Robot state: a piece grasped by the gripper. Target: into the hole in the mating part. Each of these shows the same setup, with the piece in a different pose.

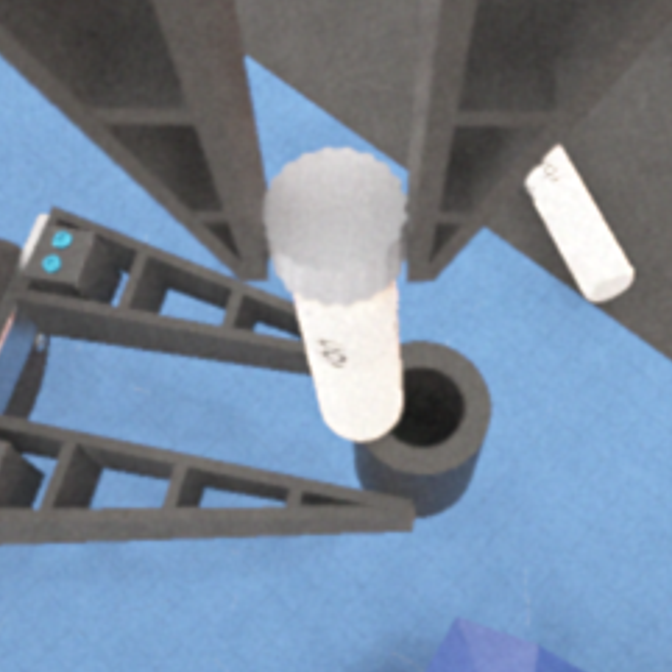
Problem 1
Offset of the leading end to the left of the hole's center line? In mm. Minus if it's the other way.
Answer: +14.1

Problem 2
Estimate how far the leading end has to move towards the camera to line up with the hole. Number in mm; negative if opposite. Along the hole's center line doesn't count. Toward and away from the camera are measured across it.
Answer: -1.3

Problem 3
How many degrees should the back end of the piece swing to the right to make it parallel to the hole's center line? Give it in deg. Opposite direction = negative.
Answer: +2.8
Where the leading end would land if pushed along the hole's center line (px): (361, 405)
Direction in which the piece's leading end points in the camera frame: [0.03, 0.49, 0.87]

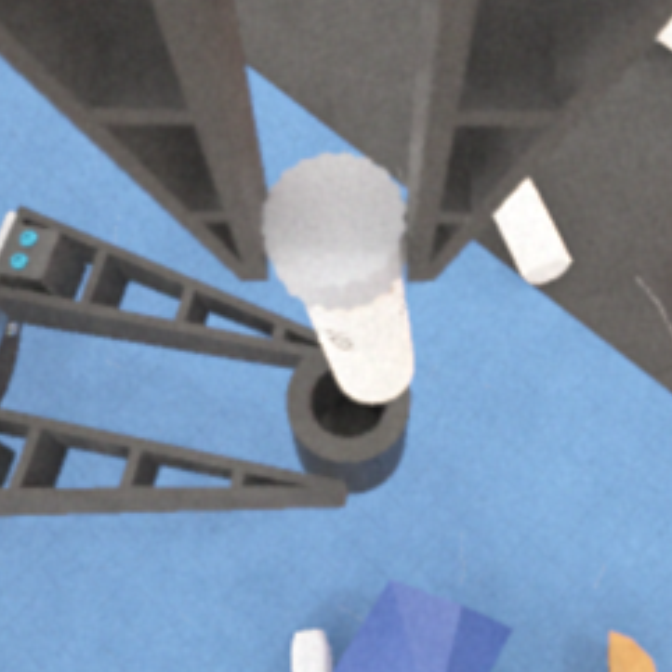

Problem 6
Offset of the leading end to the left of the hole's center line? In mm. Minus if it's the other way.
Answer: -6.6

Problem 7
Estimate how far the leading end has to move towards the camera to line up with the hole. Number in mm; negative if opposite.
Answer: +0.2

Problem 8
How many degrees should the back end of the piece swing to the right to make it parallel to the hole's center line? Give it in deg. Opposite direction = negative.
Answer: +4.9
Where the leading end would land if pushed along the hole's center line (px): (373, 398)
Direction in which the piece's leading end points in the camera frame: [0.07, 0.38, 0.92]

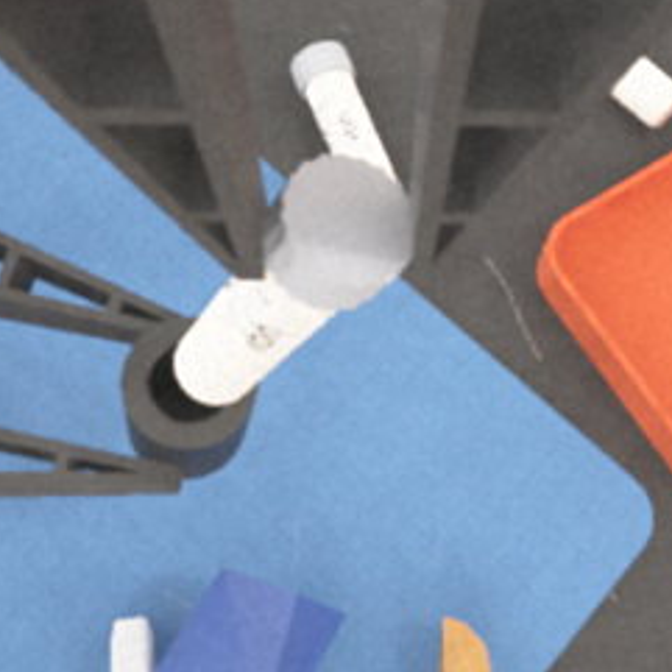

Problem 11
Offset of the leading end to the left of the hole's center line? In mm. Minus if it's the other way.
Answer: -5.3

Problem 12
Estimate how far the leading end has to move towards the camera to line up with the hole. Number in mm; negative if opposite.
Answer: +0.7

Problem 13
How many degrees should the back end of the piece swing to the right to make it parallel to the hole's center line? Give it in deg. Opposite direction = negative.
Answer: -11.7
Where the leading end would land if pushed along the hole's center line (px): (212, 380)
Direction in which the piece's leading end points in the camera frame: [-0.38, 0.37, 0.85]

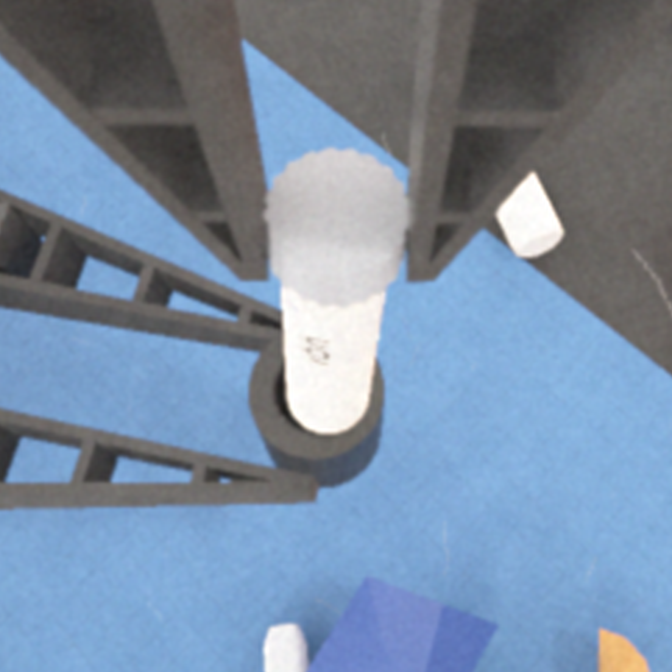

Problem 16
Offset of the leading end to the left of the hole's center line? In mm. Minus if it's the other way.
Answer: -3.1

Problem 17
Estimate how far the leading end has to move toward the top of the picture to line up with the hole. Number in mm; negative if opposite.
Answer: +2.7

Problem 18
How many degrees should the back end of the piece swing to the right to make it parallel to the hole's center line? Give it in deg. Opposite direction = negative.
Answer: -2.7
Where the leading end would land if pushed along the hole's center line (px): (329, 400)
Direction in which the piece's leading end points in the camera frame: [-0.06, 0.47, 0.88]
